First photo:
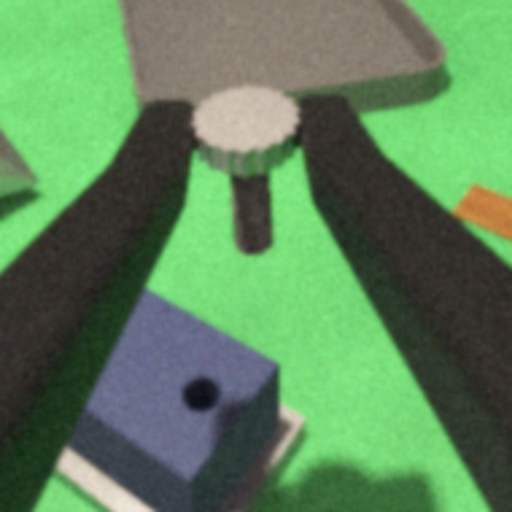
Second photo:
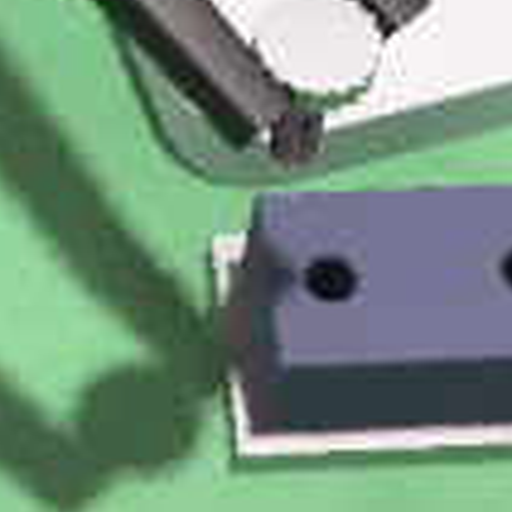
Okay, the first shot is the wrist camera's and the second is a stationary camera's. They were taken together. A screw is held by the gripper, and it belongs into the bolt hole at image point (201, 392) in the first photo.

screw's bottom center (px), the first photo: [254, 242]
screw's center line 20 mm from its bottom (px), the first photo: [248, 161]
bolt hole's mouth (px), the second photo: [330, 278]
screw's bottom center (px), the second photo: [291, 147]
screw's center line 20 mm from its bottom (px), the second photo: [309, 77]
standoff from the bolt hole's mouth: 0.051 m
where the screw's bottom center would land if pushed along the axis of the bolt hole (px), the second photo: [255, 301]
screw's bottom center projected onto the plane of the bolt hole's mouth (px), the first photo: [258, 409]
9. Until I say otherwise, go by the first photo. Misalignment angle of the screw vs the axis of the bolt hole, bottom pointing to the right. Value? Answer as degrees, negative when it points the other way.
2
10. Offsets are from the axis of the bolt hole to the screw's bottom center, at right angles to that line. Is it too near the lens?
Yes
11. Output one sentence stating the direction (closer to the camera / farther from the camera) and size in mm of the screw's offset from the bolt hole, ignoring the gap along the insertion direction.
The screw is 6 mm closer to the camera.
